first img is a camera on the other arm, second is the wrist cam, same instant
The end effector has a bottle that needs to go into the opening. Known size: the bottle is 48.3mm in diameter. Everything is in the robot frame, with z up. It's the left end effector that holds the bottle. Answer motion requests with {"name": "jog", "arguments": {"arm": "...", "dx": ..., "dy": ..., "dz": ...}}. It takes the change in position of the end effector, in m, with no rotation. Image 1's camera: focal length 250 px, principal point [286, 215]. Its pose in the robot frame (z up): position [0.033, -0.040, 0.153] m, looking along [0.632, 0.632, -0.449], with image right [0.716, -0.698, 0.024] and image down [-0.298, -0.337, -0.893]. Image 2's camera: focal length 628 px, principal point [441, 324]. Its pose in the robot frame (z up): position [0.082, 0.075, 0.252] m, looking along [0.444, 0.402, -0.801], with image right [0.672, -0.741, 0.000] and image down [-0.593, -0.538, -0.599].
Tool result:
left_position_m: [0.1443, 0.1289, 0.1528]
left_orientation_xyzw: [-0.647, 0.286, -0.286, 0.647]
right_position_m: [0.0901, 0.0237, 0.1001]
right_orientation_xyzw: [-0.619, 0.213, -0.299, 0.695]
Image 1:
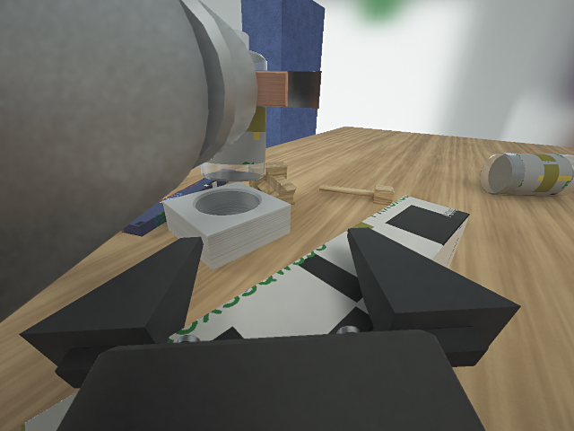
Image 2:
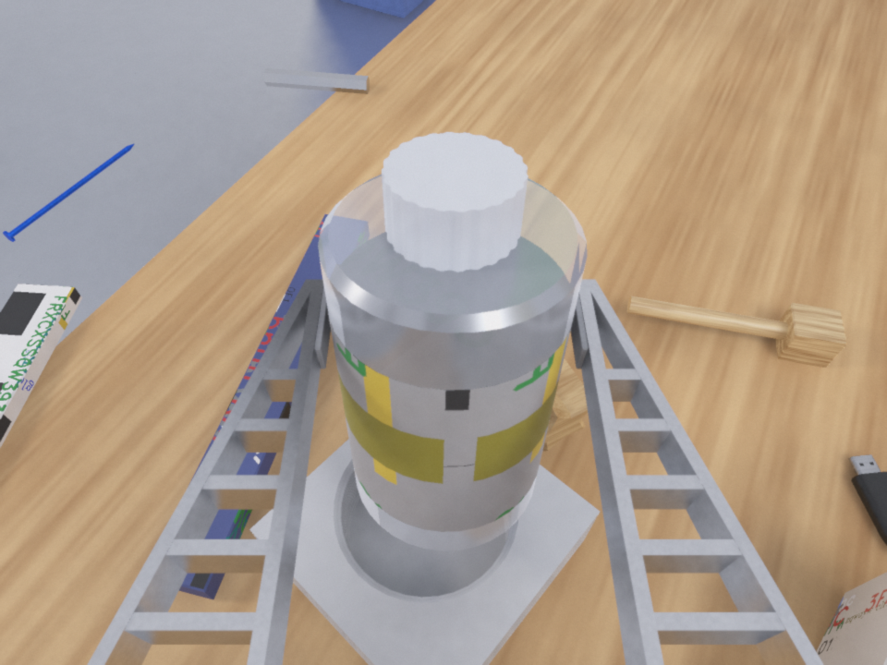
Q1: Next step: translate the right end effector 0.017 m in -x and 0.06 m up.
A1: {"name": "jog", "arguments": {"arm": "right", "dx": -0.0170, "dy": 0.0000, "dz": 0.0600}}
